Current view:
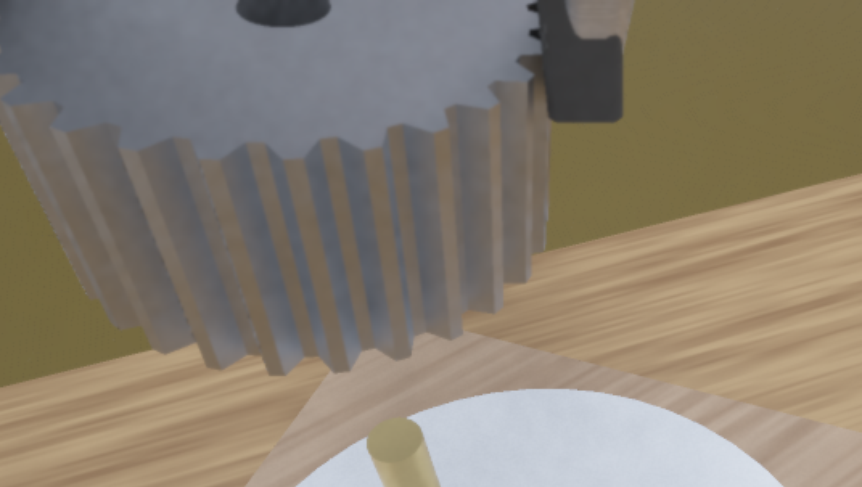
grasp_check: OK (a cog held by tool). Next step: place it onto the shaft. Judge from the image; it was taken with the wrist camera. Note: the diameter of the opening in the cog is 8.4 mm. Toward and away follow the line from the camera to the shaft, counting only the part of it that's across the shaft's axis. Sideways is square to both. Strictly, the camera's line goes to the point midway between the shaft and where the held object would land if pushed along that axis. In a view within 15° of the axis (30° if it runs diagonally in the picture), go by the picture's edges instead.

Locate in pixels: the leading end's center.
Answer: x=326, y=213

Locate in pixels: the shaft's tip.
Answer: x=394, y=439

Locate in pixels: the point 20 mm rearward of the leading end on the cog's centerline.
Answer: x=292, y=46

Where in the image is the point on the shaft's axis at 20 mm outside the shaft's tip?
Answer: x=360, y=350

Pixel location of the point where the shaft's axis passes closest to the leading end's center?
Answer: x=317, y=238

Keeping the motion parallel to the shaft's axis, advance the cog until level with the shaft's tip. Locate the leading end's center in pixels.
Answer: x=400, y=416

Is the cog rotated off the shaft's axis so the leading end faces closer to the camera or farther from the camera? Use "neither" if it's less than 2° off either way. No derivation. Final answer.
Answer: neither

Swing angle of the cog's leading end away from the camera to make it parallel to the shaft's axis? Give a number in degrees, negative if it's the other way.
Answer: +0.1

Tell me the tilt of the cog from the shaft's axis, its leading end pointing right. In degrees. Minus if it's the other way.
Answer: -6.6

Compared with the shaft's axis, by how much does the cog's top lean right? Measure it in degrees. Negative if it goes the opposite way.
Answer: +6.6

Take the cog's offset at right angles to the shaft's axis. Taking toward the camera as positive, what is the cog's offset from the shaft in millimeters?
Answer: -3.8 mm

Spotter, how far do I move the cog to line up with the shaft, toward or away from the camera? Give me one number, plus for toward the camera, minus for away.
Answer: +3.8 mm
